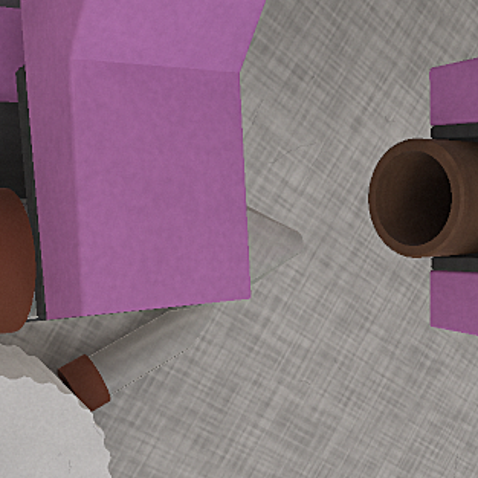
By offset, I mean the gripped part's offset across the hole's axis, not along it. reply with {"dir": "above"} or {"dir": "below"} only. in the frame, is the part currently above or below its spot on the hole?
{"dir": "below"}
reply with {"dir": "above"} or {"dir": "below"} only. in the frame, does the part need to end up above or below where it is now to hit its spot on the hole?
{"dir": "above"}
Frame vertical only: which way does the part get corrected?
Toward the top
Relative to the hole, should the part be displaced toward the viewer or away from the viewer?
Toward the viewer
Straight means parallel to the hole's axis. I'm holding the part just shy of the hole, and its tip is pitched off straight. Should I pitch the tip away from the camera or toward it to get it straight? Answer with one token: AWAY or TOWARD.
AWAY
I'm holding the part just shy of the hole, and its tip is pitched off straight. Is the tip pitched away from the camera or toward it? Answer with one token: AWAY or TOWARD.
TOWARD
